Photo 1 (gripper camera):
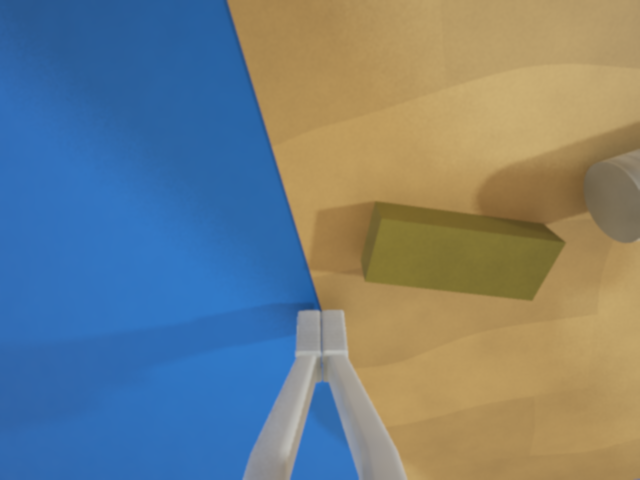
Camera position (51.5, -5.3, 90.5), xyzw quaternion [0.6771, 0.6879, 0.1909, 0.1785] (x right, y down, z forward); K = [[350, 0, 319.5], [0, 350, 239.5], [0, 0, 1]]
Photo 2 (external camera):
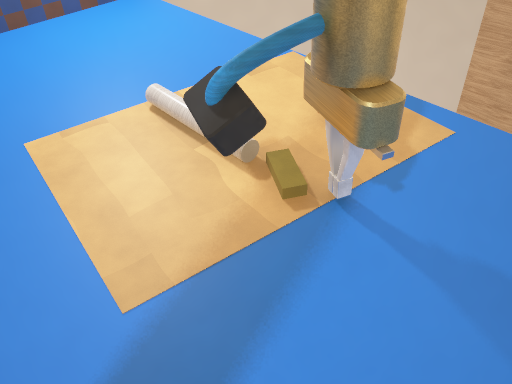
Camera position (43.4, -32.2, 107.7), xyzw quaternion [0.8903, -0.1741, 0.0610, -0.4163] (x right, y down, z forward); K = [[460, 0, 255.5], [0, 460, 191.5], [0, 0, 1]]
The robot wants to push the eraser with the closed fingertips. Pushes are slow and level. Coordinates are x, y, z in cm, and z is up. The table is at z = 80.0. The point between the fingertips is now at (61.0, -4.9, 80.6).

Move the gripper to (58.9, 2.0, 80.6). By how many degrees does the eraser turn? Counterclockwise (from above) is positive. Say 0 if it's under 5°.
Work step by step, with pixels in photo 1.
The push goes from (321, 324) to (518, 282).
In photo 1, it goes mostly right.
The center of mass is at (455, 252).
The push's line passes below the center of mass.
Pushing right, below the center of mass, turns it counterclockwise.
Answer: 14
